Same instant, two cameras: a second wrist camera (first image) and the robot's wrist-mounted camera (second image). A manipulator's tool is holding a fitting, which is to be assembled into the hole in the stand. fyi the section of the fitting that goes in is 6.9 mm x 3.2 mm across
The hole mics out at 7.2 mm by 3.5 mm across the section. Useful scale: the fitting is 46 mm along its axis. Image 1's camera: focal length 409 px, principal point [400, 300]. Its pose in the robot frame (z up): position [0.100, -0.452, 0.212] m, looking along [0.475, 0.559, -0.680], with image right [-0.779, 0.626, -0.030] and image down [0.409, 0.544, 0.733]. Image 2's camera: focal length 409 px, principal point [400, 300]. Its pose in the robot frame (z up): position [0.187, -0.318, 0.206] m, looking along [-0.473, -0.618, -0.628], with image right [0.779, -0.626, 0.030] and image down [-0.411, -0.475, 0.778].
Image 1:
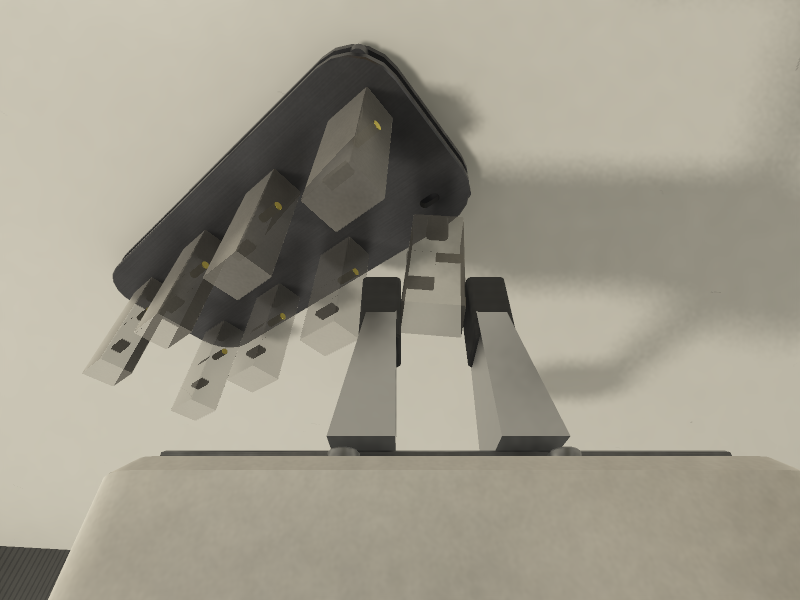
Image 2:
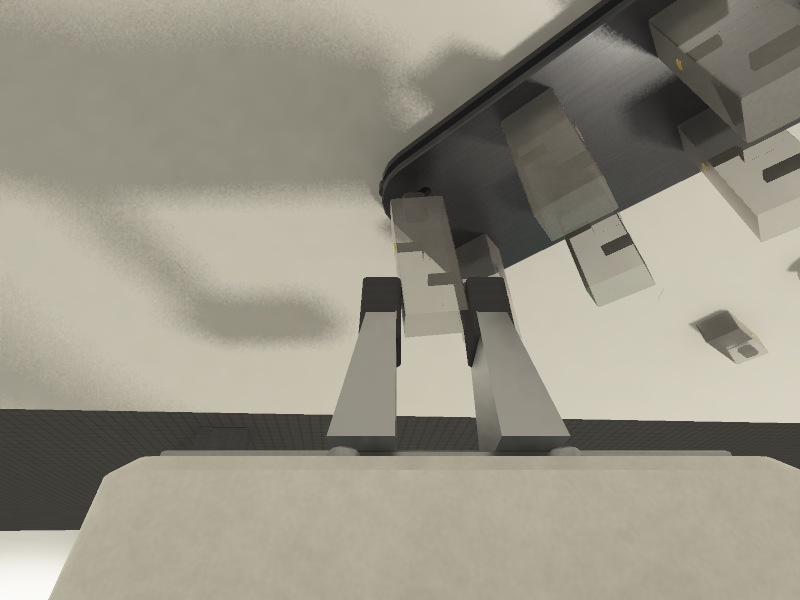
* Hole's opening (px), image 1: [429, 200]

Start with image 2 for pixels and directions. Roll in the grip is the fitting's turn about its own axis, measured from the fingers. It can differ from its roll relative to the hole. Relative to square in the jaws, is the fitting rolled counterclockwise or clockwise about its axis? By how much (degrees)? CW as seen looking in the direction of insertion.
Clockwise, 0.3°
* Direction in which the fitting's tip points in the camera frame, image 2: [-0.10, -0.82, 0.56]
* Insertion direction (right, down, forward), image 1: [0.03, -0.73, 0.68]
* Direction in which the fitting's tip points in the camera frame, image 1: [0.10, -0.67, 0.73]
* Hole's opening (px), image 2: [421, 194]

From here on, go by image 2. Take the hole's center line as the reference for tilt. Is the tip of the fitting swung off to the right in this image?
No.

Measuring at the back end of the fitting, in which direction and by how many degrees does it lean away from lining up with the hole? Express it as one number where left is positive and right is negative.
-3.6°
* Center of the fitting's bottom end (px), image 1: [438, 219]
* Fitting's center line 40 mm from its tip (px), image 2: [432, 303]
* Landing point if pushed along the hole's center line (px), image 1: [437, 209]
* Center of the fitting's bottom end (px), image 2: [413, 196]
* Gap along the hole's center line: 6 mm

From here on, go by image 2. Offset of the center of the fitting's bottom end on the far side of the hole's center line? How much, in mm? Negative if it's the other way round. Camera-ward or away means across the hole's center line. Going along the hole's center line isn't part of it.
-4

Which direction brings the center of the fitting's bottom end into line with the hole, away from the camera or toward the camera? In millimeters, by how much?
Away, 4 mm

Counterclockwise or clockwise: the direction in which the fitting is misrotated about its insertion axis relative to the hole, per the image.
clockwise
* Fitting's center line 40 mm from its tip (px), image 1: [433, 302]
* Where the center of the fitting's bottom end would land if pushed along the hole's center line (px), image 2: [412, 185]

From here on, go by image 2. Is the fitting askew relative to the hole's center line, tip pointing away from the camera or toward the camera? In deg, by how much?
Toward, 5.2°

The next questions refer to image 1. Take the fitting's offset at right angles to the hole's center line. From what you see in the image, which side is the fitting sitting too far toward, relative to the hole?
The right

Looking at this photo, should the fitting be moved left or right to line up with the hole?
It should be moved left.

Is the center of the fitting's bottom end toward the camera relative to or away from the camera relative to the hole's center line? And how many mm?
Away, 4 mm

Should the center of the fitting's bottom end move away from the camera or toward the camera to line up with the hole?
Toward
